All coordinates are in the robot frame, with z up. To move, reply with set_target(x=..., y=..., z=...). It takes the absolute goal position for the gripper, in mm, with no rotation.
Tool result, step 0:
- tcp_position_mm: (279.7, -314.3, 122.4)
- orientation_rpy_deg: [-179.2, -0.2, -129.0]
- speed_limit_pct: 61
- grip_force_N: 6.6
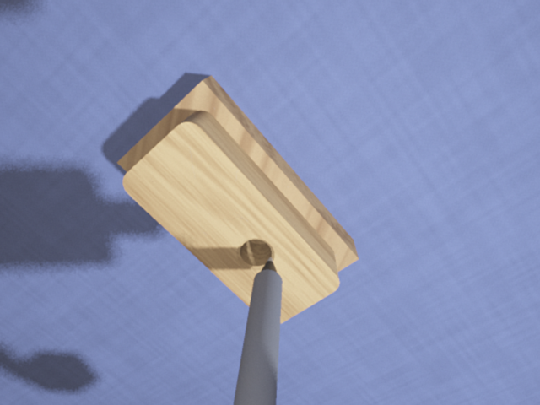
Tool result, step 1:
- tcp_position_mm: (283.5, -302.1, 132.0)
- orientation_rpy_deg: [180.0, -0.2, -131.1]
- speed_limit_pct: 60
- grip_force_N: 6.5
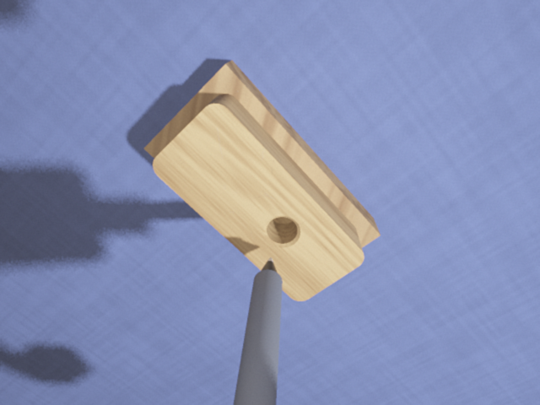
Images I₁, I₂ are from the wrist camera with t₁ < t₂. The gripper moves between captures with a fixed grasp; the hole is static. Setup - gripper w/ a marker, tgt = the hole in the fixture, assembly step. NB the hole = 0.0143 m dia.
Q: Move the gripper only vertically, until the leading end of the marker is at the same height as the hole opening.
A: set_target(x=283.5, y=-302.1, z=122.2)
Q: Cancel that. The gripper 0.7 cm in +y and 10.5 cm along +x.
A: set_target(x=388.5, y=-295.1, z=132.0)
